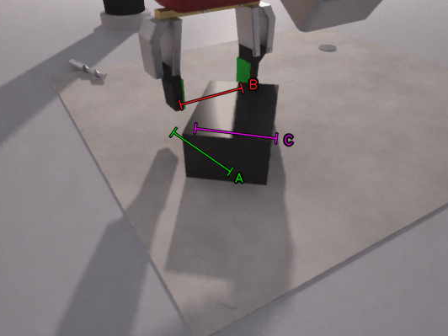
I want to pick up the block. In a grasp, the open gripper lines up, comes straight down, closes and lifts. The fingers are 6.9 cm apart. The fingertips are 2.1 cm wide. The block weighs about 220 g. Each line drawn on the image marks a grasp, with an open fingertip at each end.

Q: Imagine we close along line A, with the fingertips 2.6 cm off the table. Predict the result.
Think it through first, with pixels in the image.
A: Open fingertips: (173, 132) and (230, 171)
Way in: clear.
The fingers overlap it by 1.3 cm from their tips.
They meet a corner or a slope.
That's too steep for friction to hold.
Answer: It slips out as the fingers close.
